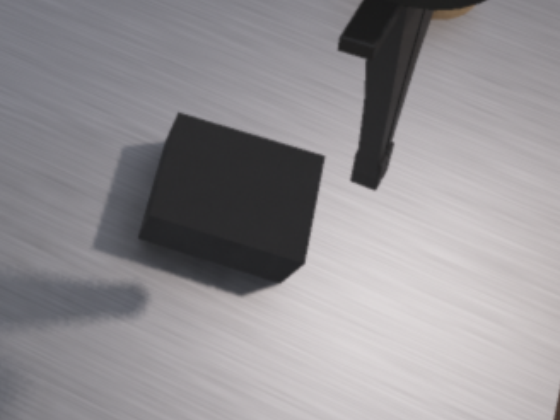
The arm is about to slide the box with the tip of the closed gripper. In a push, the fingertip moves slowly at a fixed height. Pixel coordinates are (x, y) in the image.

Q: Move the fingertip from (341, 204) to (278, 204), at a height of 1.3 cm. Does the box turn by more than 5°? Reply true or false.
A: false
